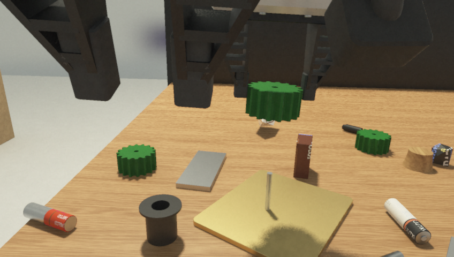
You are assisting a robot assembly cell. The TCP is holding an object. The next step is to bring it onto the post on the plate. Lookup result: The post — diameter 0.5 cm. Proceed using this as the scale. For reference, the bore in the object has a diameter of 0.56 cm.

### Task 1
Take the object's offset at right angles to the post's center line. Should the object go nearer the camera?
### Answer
No
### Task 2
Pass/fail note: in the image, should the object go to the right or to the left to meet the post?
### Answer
To the right
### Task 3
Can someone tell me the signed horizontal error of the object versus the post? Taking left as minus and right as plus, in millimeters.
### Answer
-1.7 mm
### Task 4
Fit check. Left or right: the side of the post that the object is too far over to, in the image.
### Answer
Left
